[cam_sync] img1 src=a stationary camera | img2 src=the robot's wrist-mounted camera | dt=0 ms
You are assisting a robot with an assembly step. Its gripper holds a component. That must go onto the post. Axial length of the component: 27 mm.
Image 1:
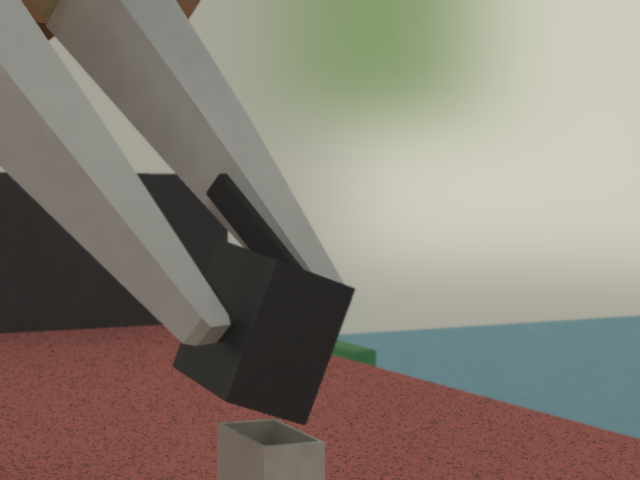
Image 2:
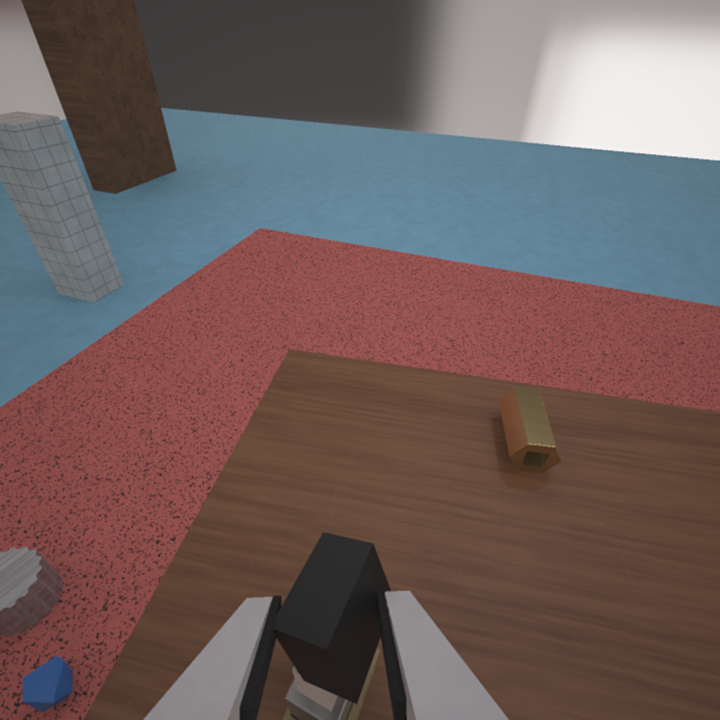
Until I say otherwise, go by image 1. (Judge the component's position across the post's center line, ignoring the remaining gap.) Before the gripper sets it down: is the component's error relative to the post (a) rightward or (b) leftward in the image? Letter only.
b
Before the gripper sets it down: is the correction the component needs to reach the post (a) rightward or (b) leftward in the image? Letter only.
a
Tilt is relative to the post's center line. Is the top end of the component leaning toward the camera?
No
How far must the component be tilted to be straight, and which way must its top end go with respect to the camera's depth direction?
4 degrees, top end toward the camera
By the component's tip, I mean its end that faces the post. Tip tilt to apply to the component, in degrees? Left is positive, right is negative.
-19°
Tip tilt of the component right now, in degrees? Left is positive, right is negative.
+19°
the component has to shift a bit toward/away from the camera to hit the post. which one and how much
away, 3 mm
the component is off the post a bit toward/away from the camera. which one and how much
toward, 3 mm
